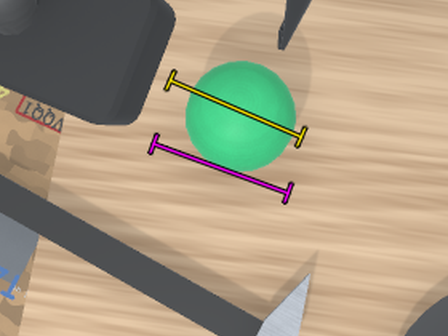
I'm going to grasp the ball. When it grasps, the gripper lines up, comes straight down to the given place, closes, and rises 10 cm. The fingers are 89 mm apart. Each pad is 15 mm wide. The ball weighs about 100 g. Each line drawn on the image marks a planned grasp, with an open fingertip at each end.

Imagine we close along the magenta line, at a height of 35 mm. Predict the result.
It slips out as the fingers close.
